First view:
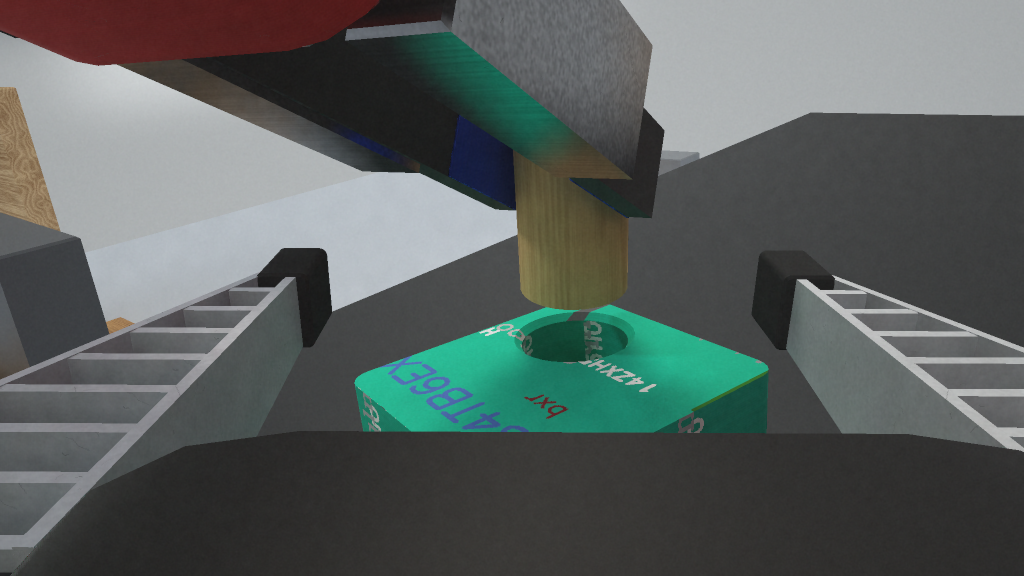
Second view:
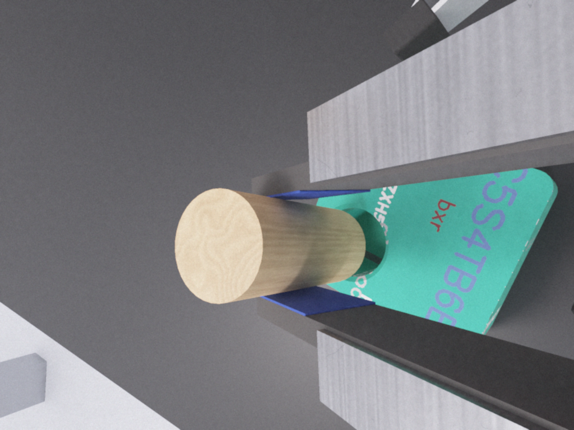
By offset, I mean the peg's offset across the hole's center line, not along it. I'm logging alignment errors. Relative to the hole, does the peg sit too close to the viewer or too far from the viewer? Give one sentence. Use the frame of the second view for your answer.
It sits too far from the viewer.
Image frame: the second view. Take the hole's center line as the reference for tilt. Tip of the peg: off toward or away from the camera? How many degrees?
Away, 5°
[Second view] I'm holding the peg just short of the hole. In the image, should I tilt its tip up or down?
Up
